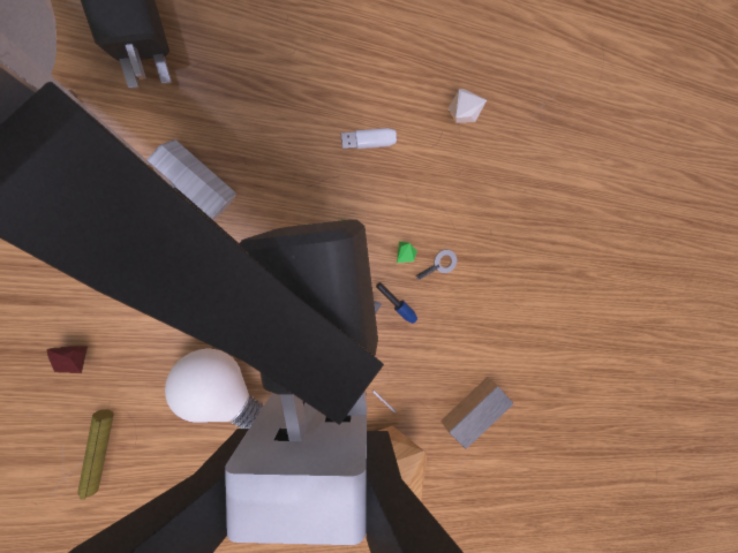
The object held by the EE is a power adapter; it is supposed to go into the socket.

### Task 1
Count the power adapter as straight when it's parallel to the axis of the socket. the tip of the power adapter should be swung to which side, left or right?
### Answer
left
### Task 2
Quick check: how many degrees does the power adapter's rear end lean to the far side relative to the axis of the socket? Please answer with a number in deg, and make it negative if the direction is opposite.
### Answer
-8
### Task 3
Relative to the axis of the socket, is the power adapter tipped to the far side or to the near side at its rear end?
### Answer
Near side
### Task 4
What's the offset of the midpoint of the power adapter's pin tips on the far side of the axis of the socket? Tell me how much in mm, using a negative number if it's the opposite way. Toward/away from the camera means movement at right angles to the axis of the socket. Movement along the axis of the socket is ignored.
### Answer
-6.1
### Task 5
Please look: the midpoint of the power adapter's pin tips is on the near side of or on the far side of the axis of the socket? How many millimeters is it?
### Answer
6.1 mm to the near side
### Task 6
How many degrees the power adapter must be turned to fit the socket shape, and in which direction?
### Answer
7° counterclockwise
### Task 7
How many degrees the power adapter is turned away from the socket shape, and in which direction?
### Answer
7° clockwise
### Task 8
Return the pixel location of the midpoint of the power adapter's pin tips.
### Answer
(334, 413)
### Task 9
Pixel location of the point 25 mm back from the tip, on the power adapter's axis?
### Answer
(324, 346)
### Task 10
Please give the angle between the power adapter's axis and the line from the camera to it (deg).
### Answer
55
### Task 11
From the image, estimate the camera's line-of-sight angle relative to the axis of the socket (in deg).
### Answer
62
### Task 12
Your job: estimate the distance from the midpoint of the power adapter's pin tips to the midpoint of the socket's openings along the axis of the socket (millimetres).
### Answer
4.8
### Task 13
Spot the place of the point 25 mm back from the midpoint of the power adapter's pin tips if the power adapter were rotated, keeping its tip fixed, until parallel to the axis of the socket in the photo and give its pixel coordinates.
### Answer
(334, 342)
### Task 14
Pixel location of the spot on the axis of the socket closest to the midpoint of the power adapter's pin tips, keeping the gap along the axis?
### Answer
(317, 405)
